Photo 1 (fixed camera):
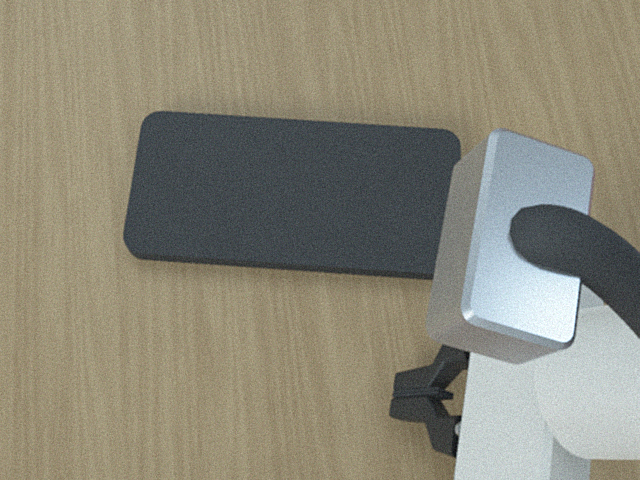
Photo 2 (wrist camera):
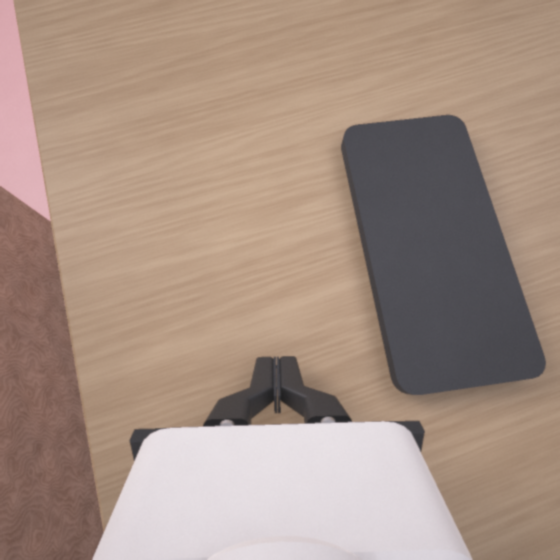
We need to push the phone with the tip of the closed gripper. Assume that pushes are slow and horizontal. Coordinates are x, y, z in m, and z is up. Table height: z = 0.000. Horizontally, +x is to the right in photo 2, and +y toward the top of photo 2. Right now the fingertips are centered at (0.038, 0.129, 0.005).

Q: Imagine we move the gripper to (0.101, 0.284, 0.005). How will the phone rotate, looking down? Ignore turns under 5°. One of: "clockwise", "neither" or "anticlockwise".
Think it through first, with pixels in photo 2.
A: The push goes from (276, 364) to (382, 99).
In photo 2, it goes mostly up.
The center of mass is at (431, 241).
The push's line passes left of the center of mass.
Pushing up, left of the center of mass, turns it clockwise.
Answer: clockwise

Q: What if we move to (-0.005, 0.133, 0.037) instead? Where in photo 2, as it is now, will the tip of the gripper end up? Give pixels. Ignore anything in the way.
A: (164, 349)

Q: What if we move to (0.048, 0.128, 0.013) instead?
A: (298, 366)
